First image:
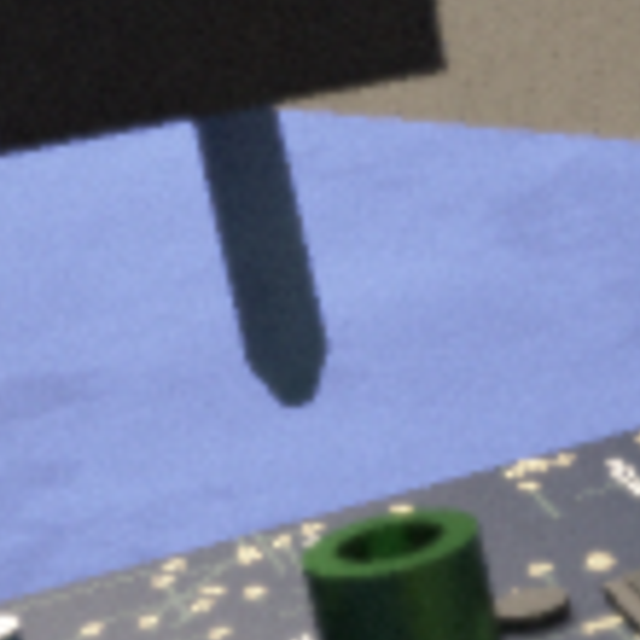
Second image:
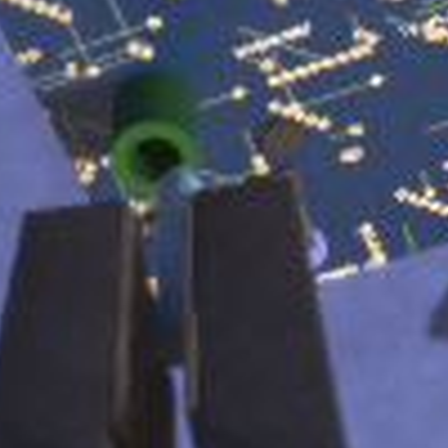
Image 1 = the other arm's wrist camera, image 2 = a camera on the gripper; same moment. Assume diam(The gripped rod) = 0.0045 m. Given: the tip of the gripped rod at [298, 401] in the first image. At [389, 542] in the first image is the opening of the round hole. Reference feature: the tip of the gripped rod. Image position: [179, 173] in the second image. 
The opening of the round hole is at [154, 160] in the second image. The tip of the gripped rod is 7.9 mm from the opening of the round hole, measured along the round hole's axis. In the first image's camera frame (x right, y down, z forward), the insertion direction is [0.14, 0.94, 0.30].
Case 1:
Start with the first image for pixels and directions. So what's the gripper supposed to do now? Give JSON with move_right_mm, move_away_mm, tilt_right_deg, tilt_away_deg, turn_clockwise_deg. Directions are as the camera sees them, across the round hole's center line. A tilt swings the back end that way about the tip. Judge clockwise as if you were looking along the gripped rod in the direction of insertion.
{"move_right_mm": 3.2, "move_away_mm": -3.4, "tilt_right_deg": 0, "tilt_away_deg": 0, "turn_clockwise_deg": 0}
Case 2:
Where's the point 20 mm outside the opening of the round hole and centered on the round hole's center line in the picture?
[315, 197]
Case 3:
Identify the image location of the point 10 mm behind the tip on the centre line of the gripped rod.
[260, 230]
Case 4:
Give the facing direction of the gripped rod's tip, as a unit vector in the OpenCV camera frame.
[0.14, 0.94, 0.30]
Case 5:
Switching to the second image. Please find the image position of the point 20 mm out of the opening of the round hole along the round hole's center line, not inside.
[151, 276]
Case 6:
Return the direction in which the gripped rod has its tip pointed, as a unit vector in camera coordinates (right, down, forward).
[0.00, -0.45, 0.89]
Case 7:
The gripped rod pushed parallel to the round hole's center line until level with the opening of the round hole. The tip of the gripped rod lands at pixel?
[179, 130]
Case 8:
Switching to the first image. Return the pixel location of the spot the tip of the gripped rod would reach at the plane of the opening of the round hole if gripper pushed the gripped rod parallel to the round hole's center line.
[327, 535]
